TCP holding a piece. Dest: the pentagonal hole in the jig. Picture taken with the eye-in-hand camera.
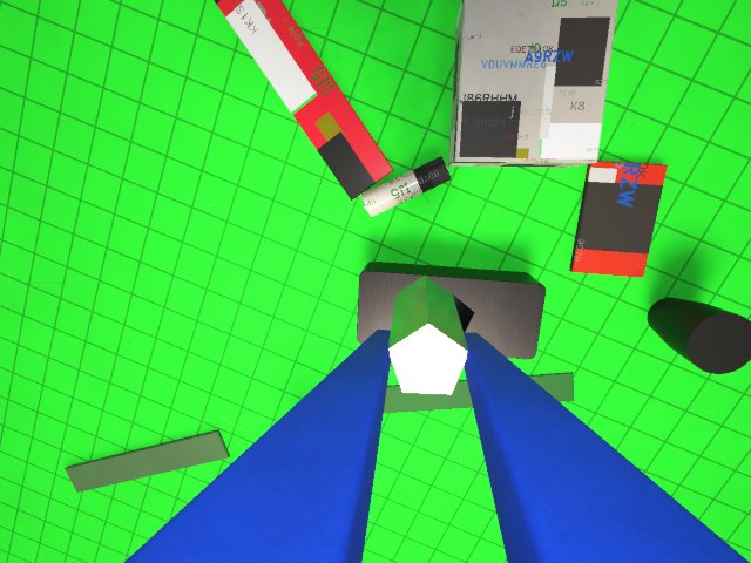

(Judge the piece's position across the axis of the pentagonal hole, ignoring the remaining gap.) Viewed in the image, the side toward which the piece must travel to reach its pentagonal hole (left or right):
Right

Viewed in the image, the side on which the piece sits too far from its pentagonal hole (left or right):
Left

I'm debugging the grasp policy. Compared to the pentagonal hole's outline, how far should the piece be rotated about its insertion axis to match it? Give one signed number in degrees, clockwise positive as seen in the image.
3°

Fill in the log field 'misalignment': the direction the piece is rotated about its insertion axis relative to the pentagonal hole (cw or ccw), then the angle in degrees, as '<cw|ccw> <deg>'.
ccw 3

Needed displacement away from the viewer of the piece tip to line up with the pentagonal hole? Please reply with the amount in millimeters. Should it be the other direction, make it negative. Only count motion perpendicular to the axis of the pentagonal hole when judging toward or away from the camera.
21

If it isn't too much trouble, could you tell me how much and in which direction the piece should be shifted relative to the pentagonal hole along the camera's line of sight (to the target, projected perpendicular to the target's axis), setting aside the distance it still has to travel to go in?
21 mm away from the camera

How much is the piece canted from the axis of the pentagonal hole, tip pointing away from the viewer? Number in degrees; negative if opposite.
-2

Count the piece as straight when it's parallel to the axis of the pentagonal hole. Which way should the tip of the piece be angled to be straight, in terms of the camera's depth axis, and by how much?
Away from the camera, 2°
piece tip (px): (424, 302)
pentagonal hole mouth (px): (450, 317)
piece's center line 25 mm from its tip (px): (425, 322)
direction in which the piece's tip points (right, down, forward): [0.10, -0.26, 0.96]
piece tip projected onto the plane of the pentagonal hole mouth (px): (423, 283)
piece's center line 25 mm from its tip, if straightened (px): (425, 320)
